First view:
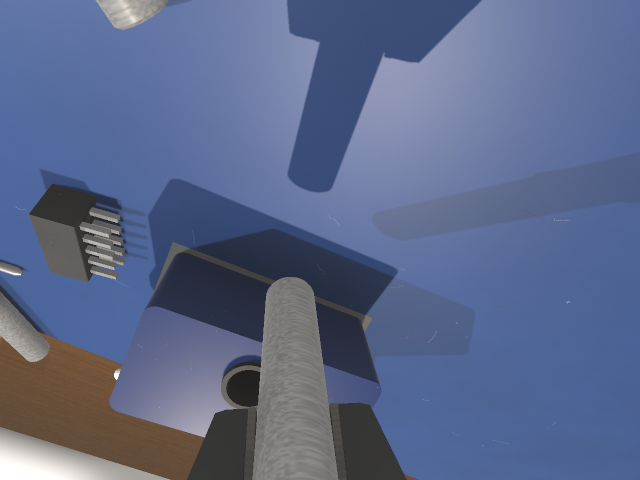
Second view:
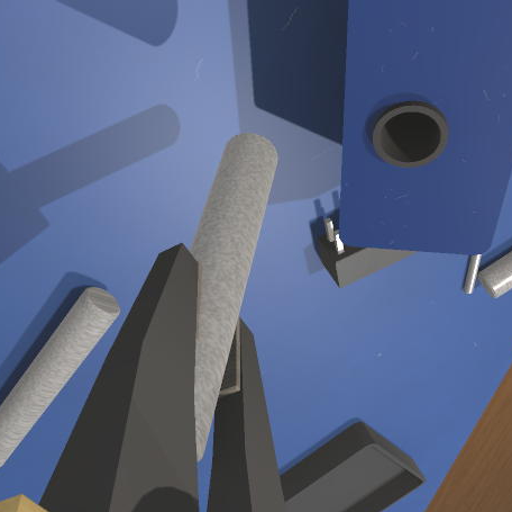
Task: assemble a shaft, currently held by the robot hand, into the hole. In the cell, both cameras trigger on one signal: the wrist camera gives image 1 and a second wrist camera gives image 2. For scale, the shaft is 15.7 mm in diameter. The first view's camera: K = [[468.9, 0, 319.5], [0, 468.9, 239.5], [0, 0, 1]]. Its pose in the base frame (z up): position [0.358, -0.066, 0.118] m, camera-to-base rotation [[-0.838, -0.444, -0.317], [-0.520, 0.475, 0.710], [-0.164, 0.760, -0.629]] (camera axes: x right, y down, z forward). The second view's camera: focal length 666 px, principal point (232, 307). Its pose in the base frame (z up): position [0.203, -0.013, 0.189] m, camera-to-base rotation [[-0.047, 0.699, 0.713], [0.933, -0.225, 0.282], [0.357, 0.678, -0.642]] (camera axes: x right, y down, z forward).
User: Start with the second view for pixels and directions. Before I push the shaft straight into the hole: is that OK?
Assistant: Not yet. Shift the shaft 43 mm to the right and 8 mm nearer to the camera. Then slide it straight in.
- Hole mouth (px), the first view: (248, 388)
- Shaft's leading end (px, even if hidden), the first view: (290, 297)
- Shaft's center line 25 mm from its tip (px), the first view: (291, 339)
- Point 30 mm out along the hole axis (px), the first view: (242, 451)
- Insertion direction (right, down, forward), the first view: [-0.07, -0.36, 0.93]
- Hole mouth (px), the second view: (409, 137)
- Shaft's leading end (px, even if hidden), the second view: (251, 154)
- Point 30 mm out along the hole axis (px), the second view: (406, 207)
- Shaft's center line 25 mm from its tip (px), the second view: (234, 210)
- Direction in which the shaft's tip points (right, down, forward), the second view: [0.20, -0.75, 0.64]
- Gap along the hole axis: 7 mm
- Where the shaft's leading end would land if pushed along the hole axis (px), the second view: (255, 139)
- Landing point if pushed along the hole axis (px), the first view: (289, 287)
